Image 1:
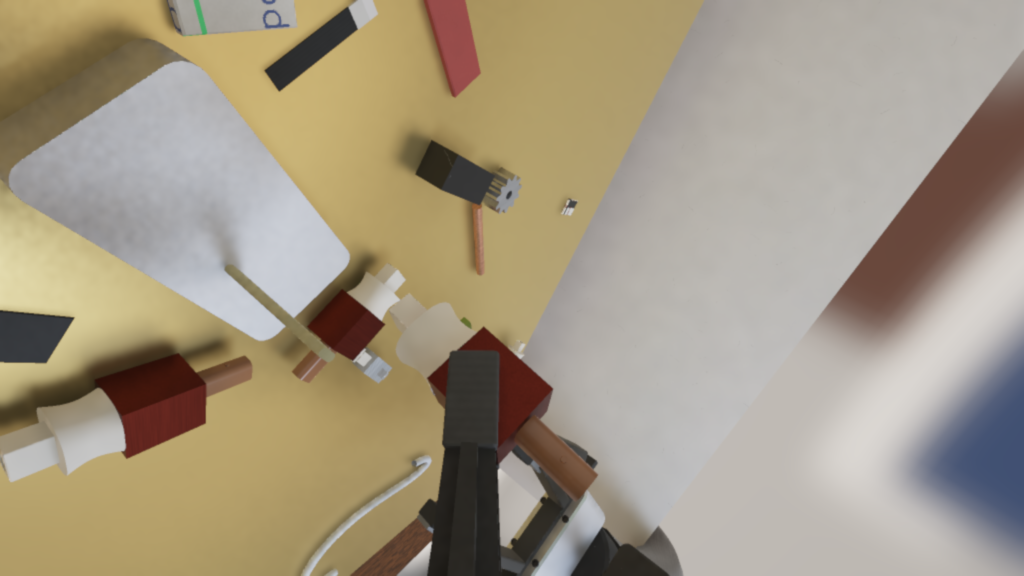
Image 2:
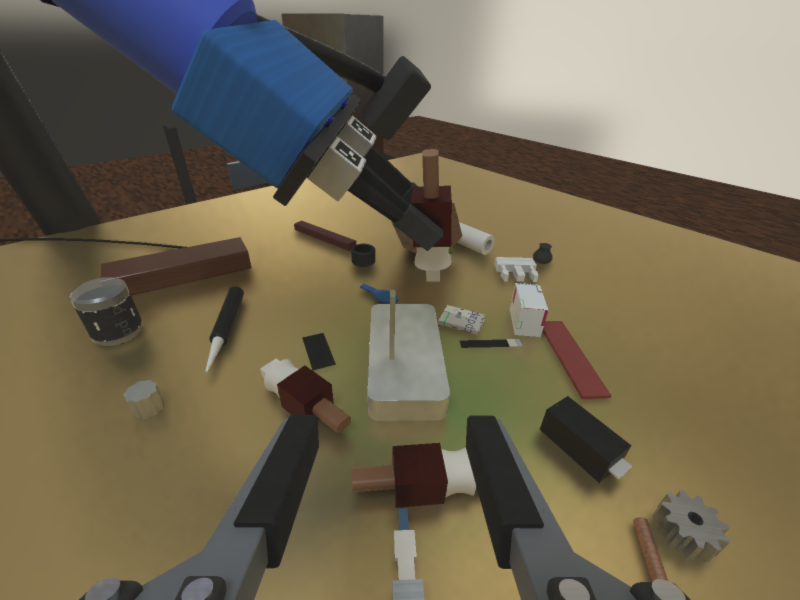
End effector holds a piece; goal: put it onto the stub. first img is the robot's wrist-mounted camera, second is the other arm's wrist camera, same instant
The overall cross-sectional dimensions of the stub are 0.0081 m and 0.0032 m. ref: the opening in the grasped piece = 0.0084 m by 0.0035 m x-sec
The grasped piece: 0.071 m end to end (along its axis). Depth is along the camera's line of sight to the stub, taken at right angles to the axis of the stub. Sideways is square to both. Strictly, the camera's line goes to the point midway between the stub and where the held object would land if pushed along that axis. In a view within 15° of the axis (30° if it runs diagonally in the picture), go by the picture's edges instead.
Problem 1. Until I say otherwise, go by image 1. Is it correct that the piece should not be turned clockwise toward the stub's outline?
Yes

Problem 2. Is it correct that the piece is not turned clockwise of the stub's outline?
No

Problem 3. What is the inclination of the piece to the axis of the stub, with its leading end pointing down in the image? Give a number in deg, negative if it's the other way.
-6

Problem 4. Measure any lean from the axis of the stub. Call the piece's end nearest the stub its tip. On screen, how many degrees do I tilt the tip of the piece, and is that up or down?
6°, down
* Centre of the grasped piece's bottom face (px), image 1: (402, 310)
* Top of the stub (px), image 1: (326, 355)
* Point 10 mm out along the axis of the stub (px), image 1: (348, 374)
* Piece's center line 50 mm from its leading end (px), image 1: (524, 427)
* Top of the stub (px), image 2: (392, 293)
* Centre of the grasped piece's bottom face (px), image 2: (433, 275)
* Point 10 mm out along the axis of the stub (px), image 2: (393, 279)
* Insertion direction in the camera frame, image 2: [-0.02, 0.82, 0.57]
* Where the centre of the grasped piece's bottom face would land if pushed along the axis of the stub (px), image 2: (432, 290)
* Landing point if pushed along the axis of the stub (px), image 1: (379, 292)

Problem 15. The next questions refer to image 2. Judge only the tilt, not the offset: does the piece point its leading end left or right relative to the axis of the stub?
Right

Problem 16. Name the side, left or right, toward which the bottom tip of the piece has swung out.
right

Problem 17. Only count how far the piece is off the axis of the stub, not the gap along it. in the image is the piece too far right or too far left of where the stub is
too far right

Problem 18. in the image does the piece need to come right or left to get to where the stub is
left

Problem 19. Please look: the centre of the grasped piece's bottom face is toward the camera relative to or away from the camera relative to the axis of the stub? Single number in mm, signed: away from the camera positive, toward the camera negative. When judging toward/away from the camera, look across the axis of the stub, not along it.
5.2

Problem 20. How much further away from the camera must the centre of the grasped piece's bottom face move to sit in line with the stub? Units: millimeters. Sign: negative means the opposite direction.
-5.2
